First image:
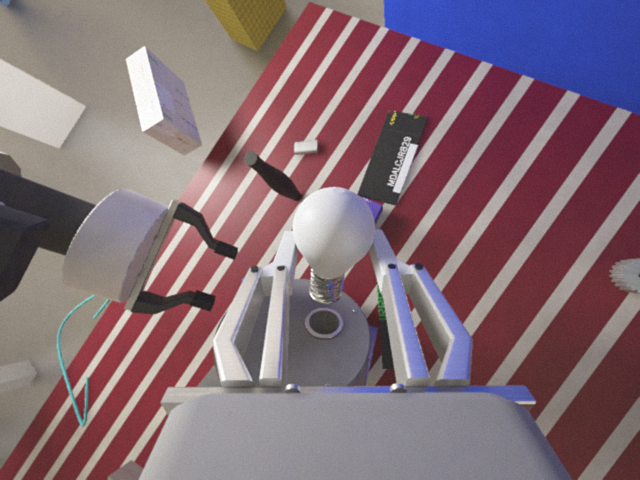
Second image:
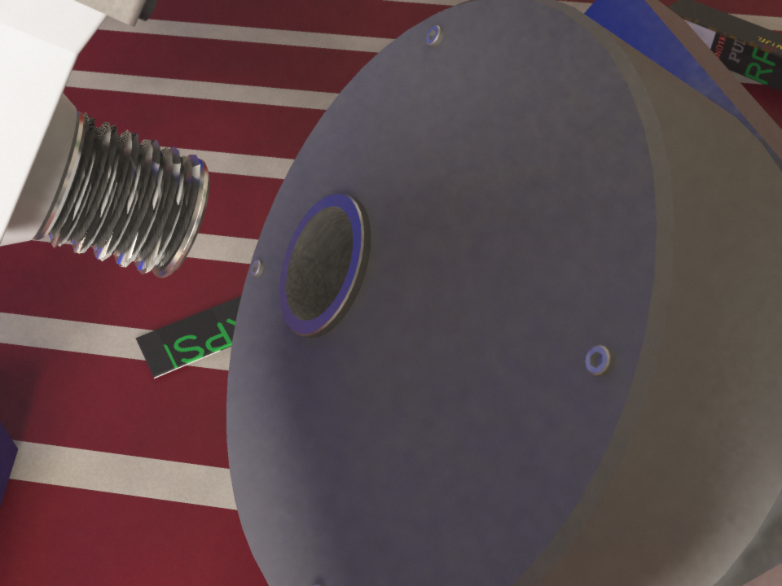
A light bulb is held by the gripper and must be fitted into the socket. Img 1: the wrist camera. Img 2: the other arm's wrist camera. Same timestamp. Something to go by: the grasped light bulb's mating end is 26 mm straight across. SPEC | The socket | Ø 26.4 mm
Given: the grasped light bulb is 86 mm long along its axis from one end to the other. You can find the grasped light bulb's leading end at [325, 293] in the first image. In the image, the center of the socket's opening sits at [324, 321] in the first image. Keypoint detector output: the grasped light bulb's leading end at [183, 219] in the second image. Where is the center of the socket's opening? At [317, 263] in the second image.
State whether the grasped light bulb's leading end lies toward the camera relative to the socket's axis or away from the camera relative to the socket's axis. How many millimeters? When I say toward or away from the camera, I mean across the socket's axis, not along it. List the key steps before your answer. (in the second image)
The second image: leading end at [183, 219], socket at [317, 263]
The first image: leading end at [325, 293], socket at [324, 321]
Let g be the gap along the axis, d the offset away from the second image's camera, and s the offset downward in the second image
s ≈ 0.0 mm
In the second image it looks 28.2 mm out along the axis: 0.87 g + 0.49 d = 28.2
In the first image it looks -0.2 mm across the axis (right is positive): 0.94 d - 0.34 s = -0.2
Solving: g = 32.5 mm, d = -0.2 mm
So: 0.2 mm toward
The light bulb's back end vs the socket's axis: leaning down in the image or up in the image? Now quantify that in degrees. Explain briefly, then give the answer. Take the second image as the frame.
Leading end at [183, 219]
20 mm back along its center line: [83, 184]
If it were straight, that would be at [84, 186]
The difference has a component of 1.9 px up in the image
At about 5.35 px/mm, that's 1.9 / 5.35 = 0.4 mm
Its back end leans asin(0.4 / 20) = 1° that way, so its leading end points down in the image
So: 1 deg up
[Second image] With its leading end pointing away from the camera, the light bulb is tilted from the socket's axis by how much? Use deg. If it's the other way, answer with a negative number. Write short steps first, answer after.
If it were straight, the light bulb would be seen about 70° from end-on
It's seen about 73° from end-on
Its back end leans 73 - 70 = 3° away from the camera, so its leading end points toward the camera
So: -3
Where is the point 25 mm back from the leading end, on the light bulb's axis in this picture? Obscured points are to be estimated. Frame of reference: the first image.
[328, 268]
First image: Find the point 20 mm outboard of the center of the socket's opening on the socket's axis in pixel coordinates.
[325, 304]
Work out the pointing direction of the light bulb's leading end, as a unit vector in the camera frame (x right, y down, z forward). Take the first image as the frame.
[-0.09, 0.87, 0.49]
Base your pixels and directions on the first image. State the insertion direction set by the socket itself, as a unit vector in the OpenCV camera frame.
[-0.02, 0.87, 0.49]
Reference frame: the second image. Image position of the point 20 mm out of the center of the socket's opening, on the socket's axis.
[238, 237]
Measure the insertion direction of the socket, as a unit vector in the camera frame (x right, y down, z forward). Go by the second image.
[0.78, 0.25, 0.57]
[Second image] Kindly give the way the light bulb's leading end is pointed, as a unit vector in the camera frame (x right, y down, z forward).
[0.81, 0.28, 0.52]
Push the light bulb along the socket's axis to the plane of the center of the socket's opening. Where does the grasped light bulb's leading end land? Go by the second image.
[318, 263]
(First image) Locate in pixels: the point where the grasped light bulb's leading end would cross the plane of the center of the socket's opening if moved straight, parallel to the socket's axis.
[324, 321]
